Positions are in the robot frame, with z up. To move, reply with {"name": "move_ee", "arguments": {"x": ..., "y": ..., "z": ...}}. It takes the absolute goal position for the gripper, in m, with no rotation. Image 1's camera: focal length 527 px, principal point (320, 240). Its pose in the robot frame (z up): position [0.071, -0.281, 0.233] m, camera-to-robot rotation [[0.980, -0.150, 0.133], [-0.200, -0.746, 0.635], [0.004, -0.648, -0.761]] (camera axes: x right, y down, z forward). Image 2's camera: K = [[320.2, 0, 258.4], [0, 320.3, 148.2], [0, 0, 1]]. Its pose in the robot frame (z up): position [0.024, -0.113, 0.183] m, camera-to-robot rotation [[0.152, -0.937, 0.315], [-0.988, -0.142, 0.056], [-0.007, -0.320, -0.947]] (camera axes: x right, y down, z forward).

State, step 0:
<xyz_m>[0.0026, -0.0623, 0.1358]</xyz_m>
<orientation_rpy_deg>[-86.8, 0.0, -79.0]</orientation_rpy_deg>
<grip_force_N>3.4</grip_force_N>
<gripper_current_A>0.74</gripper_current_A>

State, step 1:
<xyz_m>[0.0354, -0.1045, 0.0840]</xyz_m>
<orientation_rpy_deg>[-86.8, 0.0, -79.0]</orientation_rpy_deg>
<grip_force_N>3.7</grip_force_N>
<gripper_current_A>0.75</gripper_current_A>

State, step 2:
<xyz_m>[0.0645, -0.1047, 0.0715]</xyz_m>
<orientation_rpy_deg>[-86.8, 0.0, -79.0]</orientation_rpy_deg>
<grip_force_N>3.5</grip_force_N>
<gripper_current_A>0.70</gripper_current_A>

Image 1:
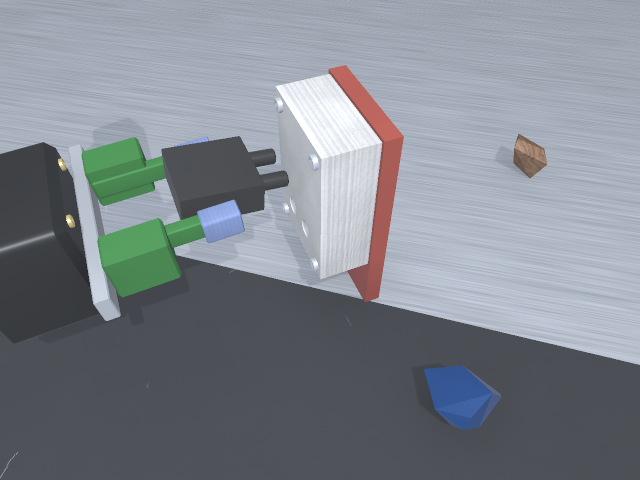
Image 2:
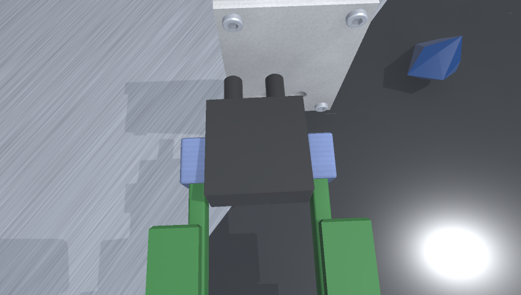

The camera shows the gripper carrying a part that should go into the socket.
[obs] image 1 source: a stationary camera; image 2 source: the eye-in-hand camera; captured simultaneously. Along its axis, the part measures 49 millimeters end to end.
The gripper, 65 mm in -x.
{"name": "move_ee", "arguments": {"x": -0.0005, "y": -0.1047, "z": 0.0715}}
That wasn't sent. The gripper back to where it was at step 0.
{"name": "move_ee", "arguments": {"x": 0.0026, "y": -0.0623, "z": 0.1358}}
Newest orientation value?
[-86.8, 0.0, -79.0]
